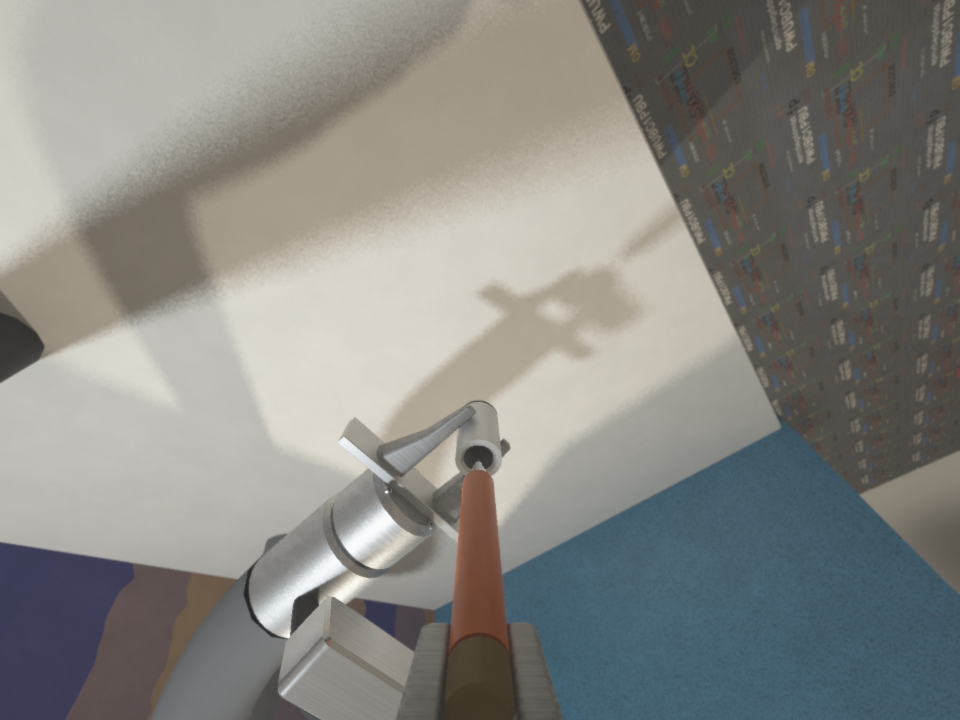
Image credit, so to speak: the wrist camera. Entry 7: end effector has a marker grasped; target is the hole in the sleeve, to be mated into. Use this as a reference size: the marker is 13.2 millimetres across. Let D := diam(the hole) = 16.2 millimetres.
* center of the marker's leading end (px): [478, 460]
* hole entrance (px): [478, 459]
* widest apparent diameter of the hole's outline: 30 px
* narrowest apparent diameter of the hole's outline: 25 px
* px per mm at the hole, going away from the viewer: 1.6
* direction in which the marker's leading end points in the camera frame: [0.00, -0.14, 0.99]
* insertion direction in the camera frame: [0.00, -0.35, 0.94]
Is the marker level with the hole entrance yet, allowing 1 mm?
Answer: no
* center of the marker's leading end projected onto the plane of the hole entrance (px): [478, 443]
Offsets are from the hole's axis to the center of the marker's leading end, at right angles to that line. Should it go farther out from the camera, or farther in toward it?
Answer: Farther out from the camera, 10.1 mm.
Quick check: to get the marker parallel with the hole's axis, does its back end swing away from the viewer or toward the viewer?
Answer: away
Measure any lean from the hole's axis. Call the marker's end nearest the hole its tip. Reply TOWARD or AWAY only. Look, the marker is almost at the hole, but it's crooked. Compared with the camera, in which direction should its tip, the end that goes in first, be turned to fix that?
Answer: TOWARD
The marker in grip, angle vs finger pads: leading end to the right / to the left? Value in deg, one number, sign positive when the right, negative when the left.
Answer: 0
